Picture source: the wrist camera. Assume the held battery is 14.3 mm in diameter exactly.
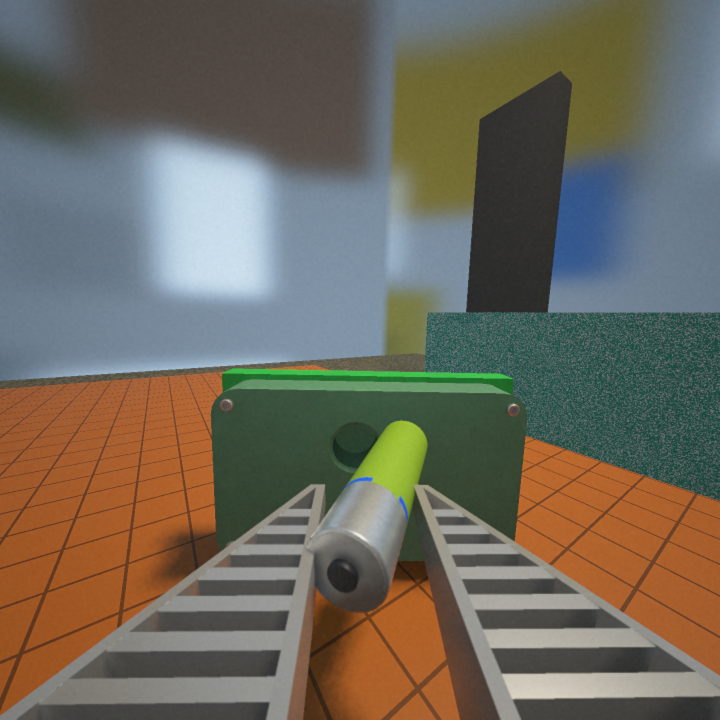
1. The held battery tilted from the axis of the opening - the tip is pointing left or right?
right

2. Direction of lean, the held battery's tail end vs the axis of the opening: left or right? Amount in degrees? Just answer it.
left, 20.1°

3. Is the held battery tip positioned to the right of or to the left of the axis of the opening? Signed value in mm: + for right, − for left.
15.7

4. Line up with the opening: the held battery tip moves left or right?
left

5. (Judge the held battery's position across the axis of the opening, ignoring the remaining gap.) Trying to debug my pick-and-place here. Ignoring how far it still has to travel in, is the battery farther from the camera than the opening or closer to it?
Closer

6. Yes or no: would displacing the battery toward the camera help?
No
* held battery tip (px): (404, 442)
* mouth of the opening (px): (355, 447)
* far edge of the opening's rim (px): (360, 469)
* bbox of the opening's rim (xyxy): [332, 425, 378, 469]
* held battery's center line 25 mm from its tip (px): (384, 485)
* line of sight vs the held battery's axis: 25.7°
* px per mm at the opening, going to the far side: 2.8
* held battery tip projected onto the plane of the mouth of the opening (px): (400, 433)
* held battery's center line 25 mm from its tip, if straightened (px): (423, 488)
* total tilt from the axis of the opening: 20.5°
